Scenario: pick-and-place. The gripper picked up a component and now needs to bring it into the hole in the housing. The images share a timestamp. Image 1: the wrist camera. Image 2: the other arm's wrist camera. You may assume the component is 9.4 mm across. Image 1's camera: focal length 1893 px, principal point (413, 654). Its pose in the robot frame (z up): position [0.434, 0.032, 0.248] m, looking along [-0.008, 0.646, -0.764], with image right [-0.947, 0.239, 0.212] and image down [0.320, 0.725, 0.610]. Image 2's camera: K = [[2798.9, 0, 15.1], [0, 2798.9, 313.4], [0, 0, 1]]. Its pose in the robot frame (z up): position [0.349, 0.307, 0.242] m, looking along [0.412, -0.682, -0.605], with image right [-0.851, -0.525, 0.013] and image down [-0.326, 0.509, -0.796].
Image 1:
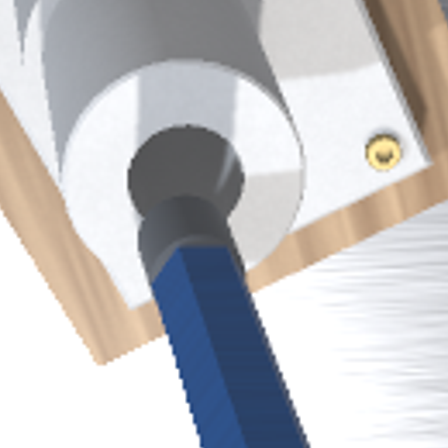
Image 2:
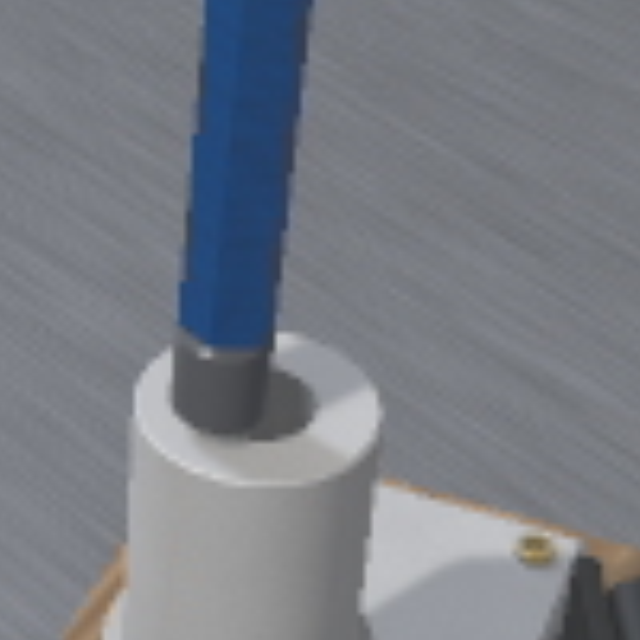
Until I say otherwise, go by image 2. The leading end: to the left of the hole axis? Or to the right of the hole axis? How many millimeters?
3.9 mm left
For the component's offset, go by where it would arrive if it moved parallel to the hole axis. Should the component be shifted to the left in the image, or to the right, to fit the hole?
It should be shifted to the right.
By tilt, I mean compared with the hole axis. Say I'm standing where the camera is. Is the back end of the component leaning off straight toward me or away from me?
Toward
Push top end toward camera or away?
away
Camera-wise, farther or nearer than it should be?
Nearer
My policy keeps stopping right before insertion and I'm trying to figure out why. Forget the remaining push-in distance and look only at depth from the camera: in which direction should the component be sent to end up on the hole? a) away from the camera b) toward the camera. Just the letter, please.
a
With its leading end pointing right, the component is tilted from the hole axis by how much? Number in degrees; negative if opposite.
-1
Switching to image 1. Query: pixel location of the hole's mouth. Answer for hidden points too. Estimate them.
(185, 180)
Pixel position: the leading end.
(182, 234)
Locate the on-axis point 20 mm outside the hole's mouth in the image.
(212, 272)
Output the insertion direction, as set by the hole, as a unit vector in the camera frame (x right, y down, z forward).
[-0.21, -0.61, 0.76]
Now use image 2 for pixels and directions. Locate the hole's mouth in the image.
(258, 402)
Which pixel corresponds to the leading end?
(217, 409)
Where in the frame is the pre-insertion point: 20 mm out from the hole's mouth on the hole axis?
(272, 235)
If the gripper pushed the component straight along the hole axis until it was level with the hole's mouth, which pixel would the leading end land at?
(216, 420)
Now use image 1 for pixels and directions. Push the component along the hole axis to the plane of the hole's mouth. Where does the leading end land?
(180, 228)
